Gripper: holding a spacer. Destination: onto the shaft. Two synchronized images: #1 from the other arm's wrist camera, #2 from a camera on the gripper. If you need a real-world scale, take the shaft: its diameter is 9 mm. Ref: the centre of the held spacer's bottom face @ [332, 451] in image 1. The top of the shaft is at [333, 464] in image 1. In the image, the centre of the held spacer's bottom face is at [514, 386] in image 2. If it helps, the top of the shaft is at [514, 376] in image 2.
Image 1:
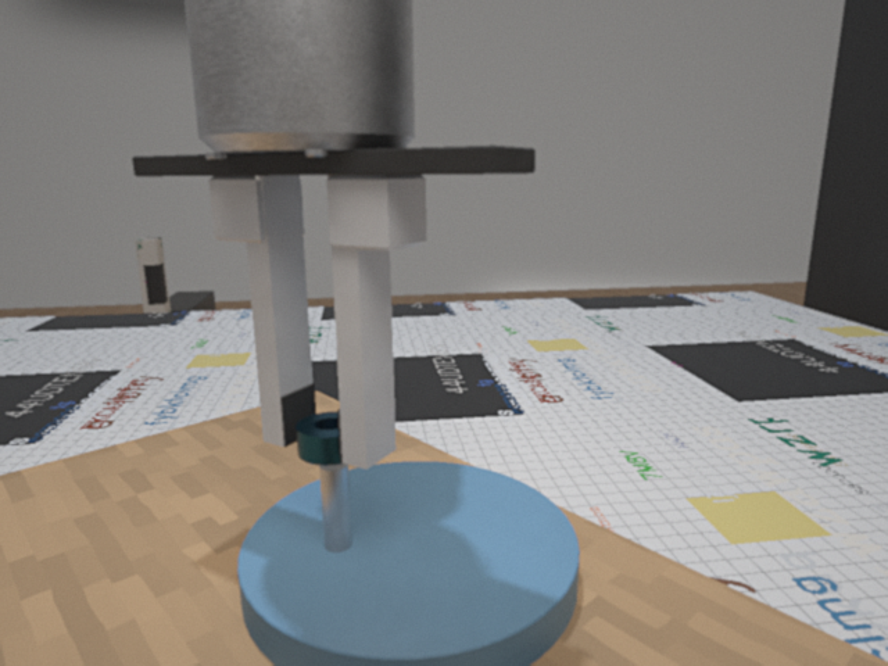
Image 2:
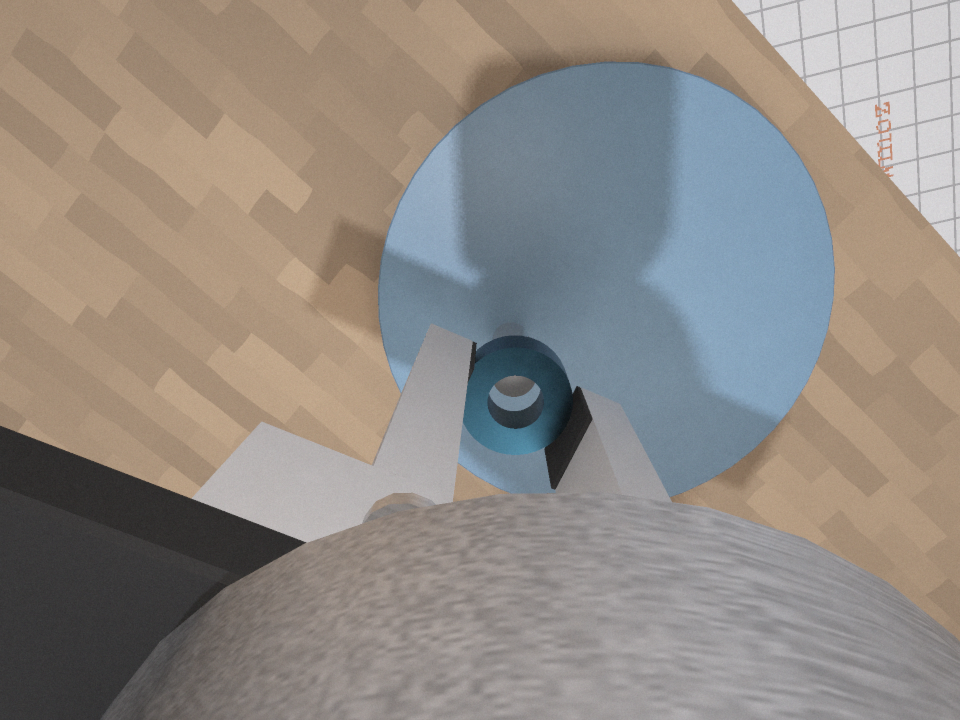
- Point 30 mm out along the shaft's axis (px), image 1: [328, 373]
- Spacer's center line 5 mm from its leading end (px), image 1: [331, 436]
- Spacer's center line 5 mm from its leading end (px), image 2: [514, 395]
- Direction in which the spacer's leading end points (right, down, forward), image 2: [0.02, -0.28, 0.96]
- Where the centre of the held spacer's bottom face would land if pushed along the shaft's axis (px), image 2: [513, 378]
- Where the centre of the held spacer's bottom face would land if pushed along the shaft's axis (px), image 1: [332, 465]

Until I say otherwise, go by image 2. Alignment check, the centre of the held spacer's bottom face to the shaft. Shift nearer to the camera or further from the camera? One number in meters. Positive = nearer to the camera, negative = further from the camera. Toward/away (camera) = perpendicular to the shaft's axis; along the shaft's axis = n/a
0.0005

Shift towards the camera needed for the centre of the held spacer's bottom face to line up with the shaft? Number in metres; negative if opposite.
0.0005
